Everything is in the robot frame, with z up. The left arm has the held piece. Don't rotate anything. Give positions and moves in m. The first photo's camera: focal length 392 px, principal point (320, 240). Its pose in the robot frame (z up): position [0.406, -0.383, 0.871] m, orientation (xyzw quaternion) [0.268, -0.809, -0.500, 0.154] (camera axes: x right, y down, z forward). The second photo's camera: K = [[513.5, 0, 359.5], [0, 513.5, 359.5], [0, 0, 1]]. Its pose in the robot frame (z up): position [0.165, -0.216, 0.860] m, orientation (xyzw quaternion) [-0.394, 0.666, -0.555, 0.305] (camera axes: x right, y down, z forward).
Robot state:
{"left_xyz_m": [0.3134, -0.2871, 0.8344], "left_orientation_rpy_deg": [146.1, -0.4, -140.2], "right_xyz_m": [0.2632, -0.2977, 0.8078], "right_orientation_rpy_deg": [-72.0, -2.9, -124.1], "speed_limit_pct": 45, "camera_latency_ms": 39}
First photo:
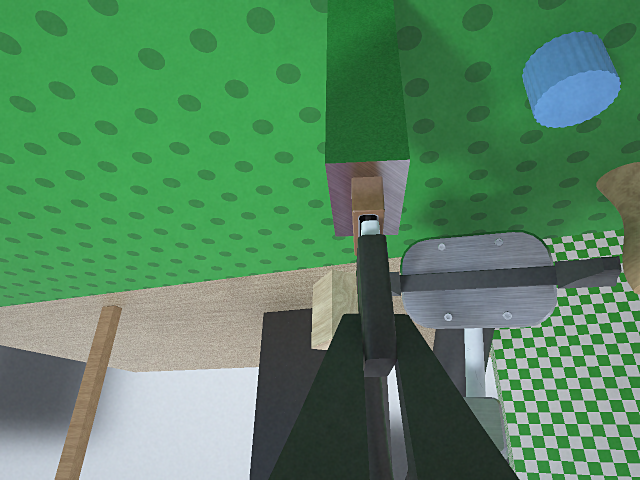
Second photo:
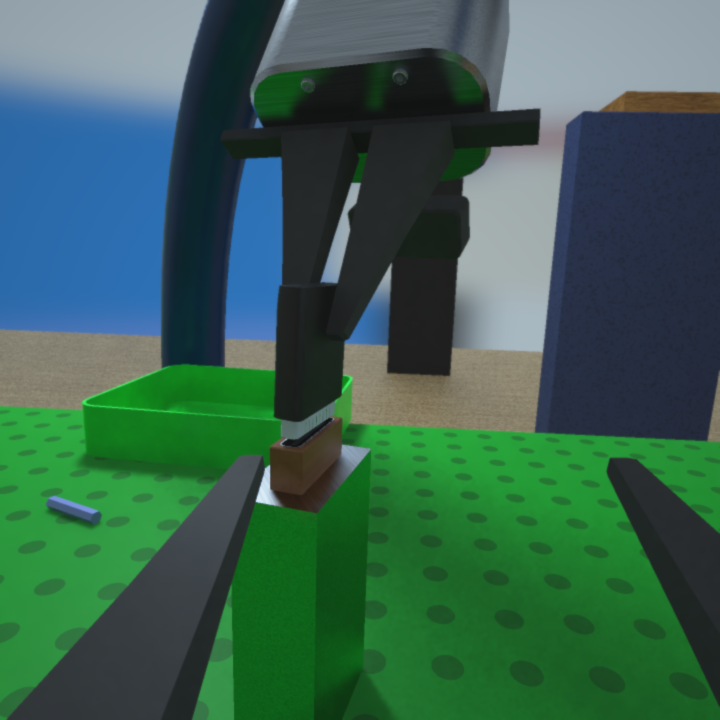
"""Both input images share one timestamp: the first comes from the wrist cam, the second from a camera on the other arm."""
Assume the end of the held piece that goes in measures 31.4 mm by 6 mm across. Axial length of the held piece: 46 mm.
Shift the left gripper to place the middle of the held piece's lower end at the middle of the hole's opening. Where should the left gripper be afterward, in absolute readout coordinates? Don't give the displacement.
[0.3134, -0.2870, 0.8323]

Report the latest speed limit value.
45%
